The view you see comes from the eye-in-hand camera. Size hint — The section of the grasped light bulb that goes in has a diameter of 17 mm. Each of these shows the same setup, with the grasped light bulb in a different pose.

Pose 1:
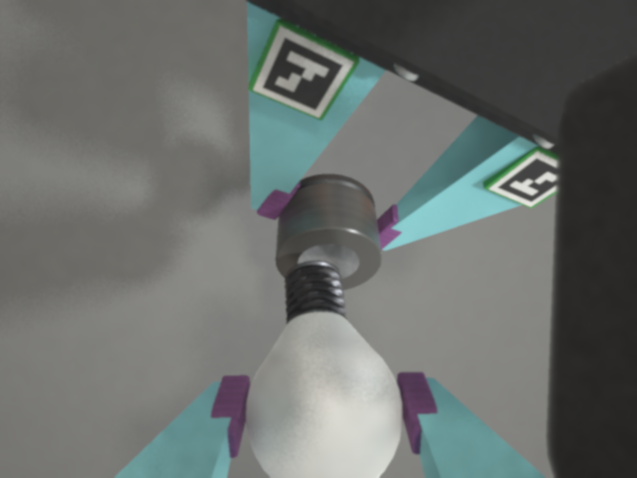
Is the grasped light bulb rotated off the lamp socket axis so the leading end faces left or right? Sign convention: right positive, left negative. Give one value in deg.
-4
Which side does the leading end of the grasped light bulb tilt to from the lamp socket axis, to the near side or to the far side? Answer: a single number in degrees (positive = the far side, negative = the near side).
0
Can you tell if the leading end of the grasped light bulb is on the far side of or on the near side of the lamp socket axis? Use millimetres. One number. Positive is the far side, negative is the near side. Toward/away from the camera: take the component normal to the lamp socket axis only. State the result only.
-0.2
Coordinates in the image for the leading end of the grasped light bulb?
[312, 276]
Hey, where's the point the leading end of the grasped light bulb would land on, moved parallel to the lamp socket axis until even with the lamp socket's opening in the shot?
[312, 263]

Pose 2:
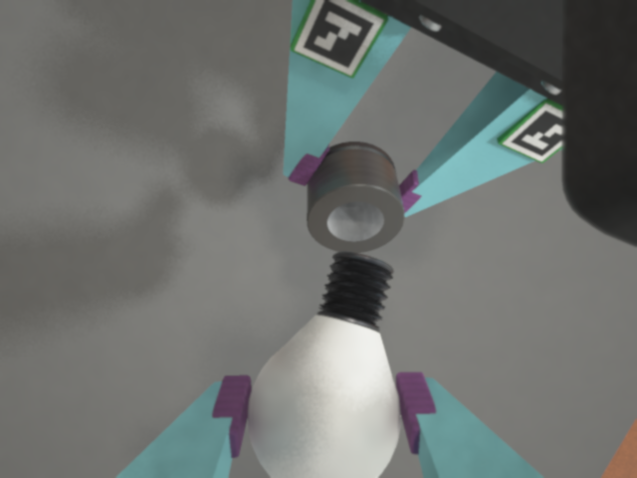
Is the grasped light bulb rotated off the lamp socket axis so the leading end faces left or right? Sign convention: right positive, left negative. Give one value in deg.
20
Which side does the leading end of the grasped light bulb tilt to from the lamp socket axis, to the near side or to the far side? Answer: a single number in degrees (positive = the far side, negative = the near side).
-25
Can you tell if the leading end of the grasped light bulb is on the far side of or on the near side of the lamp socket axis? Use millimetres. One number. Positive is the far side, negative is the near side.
-12.3
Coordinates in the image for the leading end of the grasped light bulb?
[363, 261]
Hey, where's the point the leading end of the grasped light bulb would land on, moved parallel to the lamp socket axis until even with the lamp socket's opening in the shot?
[356, 194]
